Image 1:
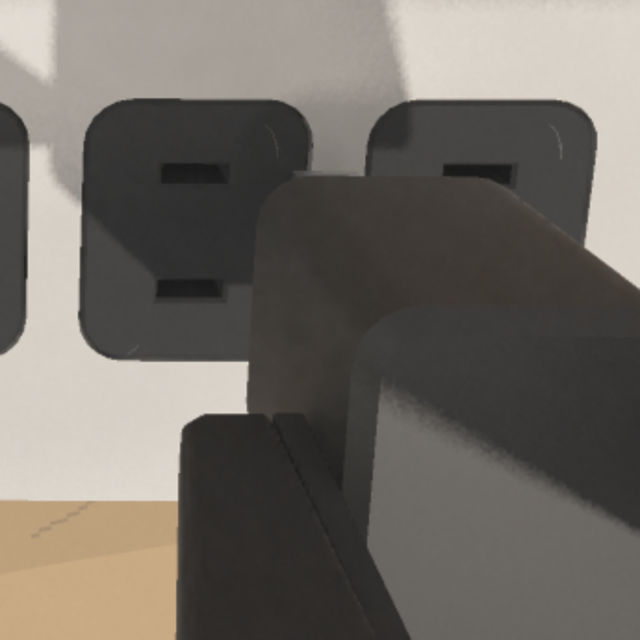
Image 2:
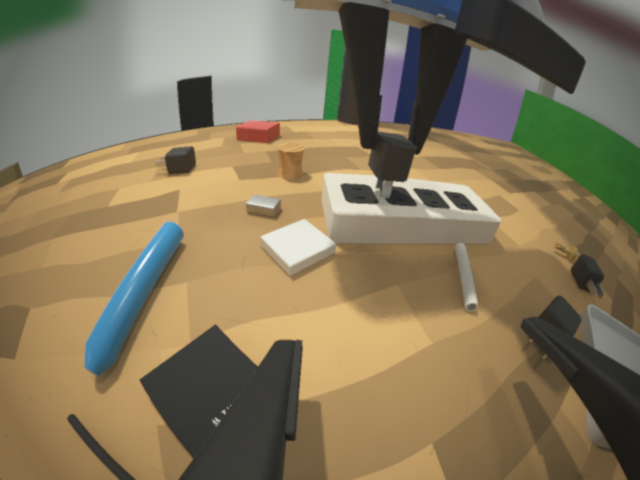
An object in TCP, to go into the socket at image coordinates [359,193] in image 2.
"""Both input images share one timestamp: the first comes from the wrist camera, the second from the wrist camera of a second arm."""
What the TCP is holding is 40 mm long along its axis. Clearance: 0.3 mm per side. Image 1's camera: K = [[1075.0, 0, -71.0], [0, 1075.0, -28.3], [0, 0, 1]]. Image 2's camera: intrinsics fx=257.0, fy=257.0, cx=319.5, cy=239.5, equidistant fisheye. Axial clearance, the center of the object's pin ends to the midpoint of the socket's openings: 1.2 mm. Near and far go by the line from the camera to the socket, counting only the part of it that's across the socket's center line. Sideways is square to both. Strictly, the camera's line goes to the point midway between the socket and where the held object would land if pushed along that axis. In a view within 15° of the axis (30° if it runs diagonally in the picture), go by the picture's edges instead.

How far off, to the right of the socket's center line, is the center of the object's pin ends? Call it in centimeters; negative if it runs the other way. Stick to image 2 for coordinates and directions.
+1.53
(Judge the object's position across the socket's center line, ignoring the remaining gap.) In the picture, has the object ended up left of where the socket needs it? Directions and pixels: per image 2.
No
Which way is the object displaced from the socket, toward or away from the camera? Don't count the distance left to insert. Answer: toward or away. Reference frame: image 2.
away
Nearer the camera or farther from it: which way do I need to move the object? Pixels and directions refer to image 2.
Nearer the camera.
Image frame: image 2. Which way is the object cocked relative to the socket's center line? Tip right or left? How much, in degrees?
Left, 1.3°
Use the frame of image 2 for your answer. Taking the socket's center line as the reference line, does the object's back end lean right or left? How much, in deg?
Right, 1.3°
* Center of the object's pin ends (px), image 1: x=318, y=236
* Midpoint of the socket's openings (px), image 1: x=472, y=234
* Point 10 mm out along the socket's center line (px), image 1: x=525, y=280
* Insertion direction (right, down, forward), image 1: [0.01, -0.19, 0.98]
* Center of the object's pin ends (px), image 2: x=381, y=193
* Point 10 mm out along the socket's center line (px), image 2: x=361, y=179
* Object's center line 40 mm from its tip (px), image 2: x=395, y=138
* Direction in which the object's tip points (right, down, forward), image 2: [-0.10, 0.77, 0.63]
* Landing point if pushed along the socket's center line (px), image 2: x=381, y=194
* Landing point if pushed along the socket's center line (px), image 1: x=314, y=231
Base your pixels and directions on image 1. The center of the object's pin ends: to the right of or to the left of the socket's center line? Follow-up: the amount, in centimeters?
Left, 1.13 cm
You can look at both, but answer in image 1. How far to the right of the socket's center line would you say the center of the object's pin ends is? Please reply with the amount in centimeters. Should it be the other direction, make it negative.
-1.13
